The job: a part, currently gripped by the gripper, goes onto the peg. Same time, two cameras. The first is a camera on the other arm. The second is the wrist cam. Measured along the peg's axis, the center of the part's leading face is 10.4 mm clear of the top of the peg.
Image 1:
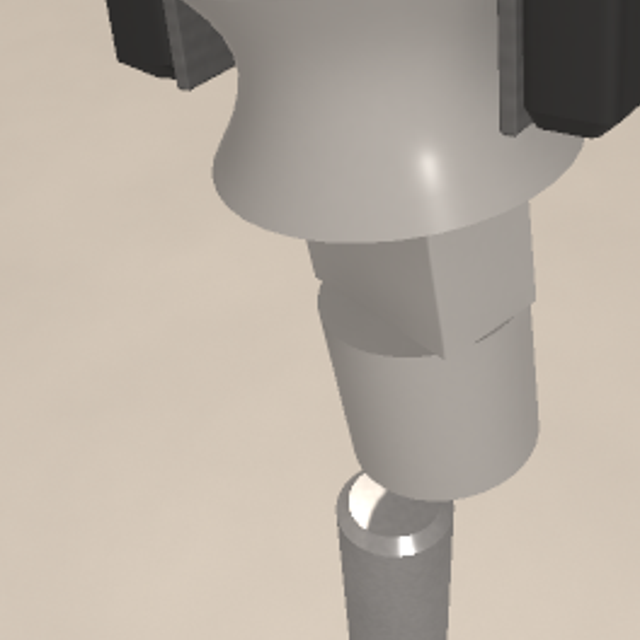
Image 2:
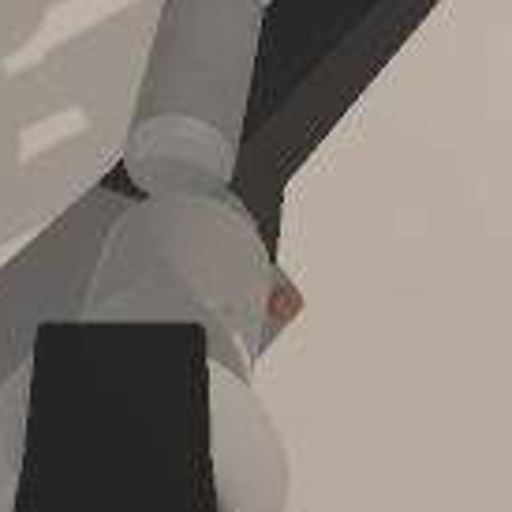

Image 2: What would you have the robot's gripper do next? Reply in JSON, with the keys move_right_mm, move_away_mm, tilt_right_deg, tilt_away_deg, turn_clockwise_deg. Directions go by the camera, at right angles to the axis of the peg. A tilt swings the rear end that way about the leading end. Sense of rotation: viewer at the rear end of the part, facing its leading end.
{"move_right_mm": -3.3, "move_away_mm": -3.7, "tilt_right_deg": 2, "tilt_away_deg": 8, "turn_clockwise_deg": 0}
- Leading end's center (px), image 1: [445, 431]
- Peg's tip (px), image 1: [394, 499]
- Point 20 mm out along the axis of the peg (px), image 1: [391, 362]
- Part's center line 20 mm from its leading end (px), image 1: [418, 263]
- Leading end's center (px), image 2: [187, 265]
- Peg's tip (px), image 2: [176, 168]
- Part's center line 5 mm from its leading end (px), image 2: [179, 292]
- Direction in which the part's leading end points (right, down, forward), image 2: [0.16, -0.36, 0.92]
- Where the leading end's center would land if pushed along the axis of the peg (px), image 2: [200, 201]
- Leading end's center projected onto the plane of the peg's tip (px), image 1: [443, 498]

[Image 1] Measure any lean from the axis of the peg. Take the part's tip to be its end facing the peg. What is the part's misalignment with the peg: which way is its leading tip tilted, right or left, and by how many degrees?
Right, 7.4 degrees

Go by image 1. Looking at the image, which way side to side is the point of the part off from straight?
Right
